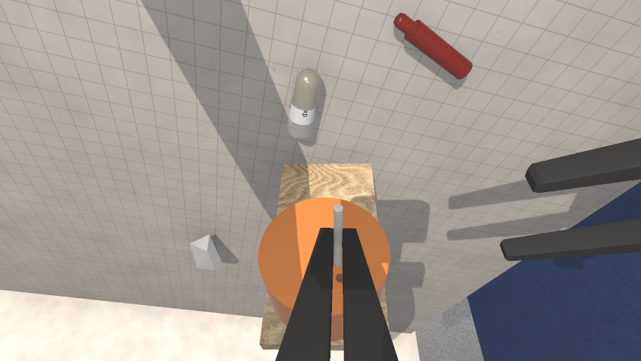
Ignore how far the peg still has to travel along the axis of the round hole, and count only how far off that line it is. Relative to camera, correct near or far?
Near
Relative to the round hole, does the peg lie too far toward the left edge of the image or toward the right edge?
It lies too far toward the left edge.
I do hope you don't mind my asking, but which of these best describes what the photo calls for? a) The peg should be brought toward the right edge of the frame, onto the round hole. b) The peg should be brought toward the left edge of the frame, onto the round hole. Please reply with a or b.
a
